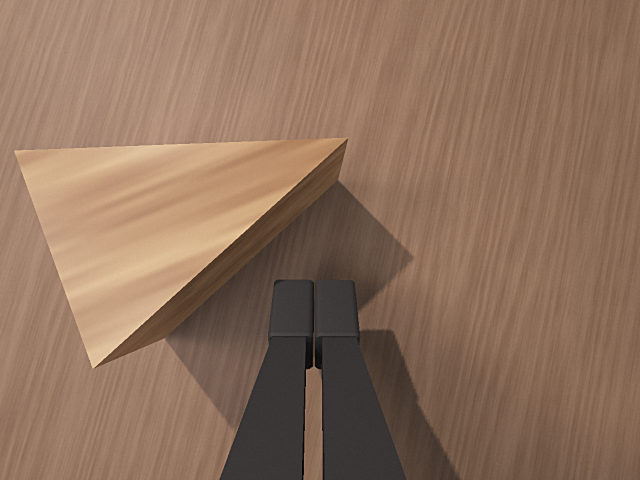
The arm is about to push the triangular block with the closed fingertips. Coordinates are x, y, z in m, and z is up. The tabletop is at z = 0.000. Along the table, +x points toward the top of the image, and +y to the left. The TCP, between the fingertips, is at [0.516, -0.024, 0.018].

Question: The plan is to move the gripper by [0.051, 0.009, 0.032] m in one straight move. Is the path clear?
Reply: No.

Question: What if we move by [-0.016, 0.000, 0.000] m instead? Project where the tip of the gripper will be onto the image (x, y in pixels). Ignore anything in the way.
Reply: [314, 363]

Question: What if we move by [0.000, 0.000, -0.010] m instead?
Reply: [314, 295]

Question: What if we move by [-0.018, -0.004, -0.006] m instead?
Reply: [328, 363]

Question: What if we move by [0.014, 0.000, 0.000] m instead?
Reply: [316, 241]

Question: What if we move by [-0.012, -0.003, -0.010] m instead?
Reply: [325, 340]
